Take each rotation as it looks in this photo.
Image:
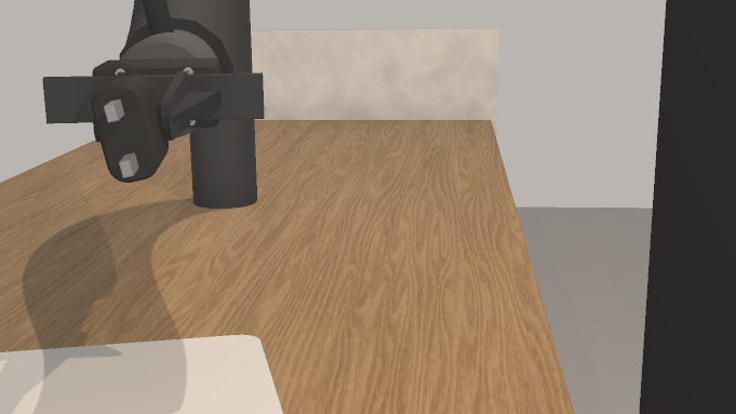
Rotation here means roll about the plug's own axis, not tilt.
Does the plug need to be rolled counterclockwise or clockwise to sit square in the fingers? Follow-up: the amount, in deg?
clockwise, 11°
